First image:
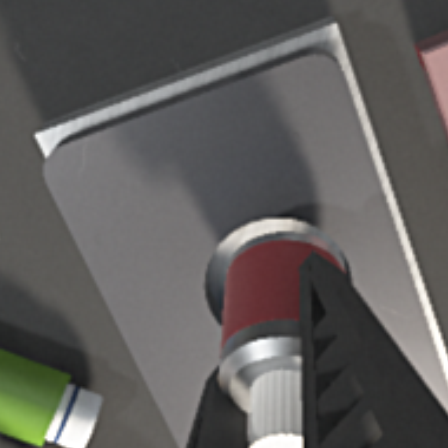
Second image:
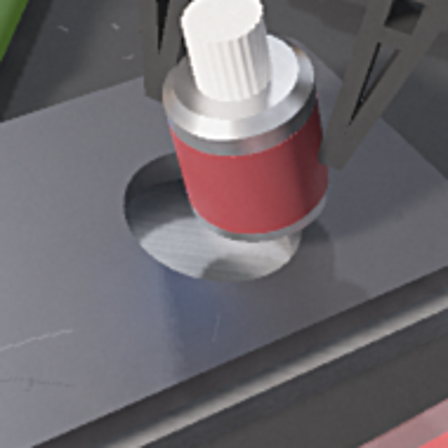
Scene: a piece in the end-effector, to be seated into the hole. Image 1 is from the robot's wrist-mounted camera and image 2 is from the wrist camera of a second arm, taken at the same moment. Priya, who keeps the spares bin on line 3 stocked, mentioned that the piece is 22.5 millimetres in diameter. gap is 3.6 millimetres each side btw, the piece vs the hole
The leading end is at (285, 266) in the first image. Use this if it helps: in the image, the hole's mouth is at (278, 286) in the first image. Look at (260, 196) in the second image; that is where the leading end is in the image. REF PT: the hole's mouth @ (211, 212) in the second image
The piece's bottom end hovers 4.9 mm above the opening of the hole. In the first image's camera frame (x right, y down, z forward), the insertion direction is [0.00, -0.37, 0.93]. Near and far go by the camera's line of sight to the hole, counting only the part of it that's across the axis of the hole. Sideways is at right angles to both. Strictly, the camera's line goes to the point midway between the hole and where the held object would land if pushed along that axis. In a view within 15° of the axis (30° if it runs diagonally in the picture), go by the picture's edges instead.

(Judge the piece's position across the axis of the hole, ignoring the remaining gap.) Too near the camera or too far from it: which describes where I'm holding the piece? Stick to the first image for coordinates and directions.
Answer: Too near the camera.
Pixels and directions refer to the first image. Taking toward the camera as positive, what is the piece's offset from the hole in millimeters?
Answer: 7 mm
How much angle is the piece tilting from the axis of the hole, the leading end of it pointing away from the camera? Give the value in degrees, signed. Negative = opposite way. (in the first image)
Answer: -19.8
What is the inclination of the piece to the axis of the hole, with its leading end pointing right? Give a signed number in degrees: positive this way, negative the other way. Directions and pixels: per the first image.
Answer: 2.6
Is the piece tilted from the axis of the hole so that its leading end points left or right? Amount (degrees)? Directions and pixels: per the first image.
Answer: Right, 2.6°
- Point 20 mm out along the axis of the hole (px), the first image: (280, 339)
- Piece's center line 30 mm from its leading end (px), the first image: (285, 398)
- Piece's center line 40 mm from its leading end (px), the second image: (221, 16)
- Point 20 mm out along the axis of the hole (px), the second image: (235, 126)
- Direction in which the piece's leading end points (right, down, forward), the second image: [0.30, 0.67, 0.68]
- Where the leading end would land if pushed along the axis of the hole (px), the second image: (254, 215)
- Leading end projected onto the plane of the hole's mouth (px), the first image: (285, 255)
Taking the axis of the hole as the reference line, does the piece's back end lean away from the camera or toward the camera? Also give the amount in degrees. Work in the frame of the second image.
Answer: Toward, 8.0°
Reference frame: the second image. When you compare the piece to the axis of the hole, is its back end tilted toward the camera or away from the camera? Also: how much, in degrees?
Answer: Toward, 8.0°
